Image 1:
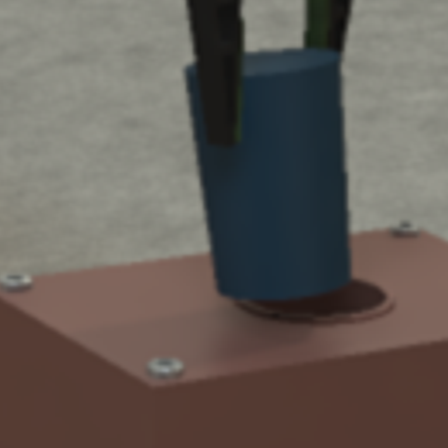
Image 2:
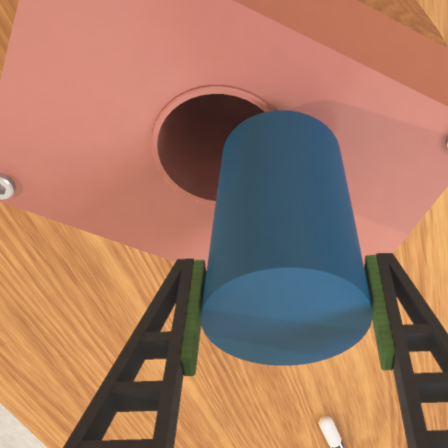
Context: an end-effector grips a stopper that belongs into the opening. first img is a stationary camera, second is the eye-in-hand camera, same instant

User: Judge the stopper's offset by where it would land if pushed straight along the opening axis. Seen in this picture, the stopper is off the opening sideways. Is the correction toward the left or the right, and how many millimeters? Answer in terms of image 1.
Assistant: Toward the right, 6 mm
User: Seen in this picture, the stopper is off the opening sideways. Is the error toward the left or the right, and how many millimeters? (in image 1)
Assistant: Toward the left, 6 mm
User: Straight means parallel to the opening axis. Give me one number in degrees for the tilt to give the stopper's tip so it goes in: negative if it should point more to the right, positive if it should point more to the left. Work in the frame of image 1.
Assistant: +7°
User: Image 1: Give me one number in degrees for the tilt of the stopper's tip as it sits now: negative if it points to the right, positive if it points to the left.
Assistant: -7°
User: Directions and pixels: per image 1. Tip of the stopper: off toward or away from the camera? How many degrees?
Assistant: Toward, 4°
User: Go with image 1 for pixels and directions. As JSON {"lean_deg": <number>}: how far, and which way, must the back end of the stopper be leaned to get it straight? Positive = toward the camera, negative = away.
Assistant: {"lean_deg": 4}
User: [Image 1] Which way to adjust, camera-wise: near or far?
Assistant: Far.
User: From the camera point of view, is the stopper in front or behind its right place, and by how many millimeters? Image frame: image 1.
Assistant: In front, 13 mm
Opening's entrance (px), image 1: [314, 294]
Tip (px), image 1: [284, 284]
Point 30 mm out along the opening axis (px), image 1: [319, 148]
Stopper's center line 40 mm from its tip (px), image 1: [264, 81]
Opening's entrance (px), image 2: [220, 151]
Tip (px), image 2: [281, 158]
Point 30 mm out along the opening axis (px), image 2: [210, 232]
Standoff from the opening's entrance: 6 mm
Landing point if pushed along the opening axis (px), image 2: [281, 144]
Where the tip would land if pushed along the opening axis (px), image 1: [283, 312]
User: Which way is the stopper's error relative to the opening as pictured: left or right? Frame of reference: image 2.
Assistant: Right
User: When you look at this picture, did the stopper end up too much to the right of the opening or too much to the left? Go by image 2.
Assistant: right
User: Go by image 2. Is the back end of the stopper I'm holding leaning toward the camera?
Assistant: No.
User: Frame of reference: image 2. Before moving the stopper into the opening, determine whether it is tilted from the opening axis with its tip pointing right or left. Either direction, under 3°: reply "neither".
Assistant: neither
